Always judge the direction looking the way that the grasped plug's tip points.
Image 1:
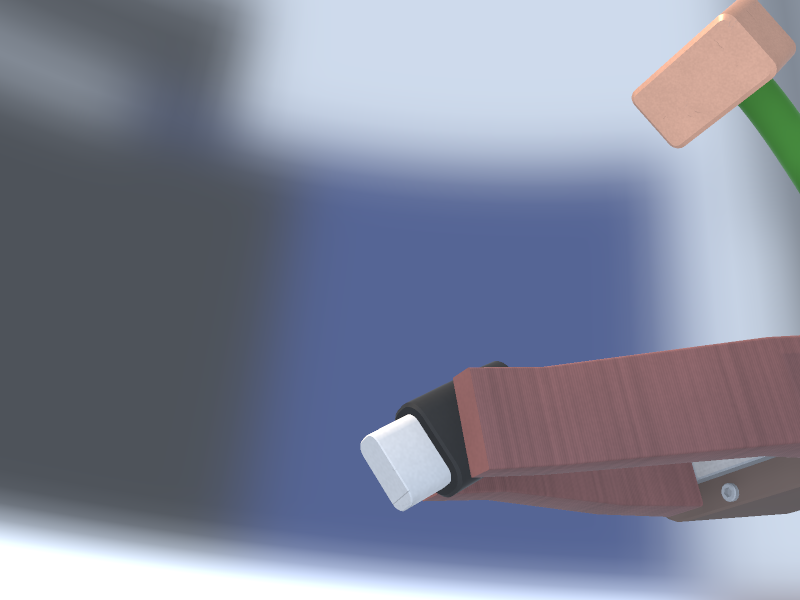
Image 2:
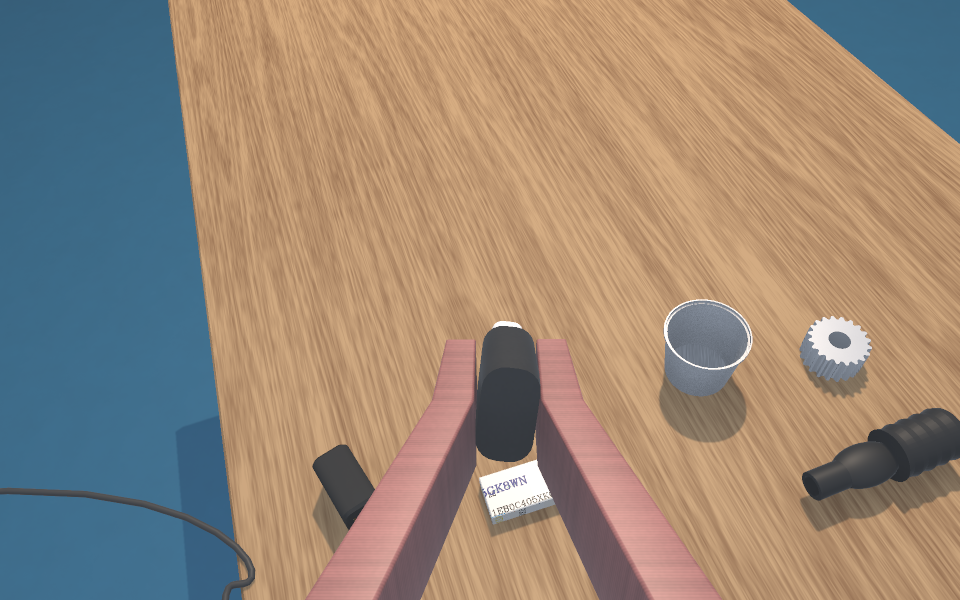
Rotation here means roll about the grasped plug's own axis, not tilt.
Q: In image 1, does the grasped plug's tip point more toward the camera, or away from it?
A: toward

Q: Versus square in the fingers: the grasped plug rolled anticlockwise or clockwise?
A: clockwise
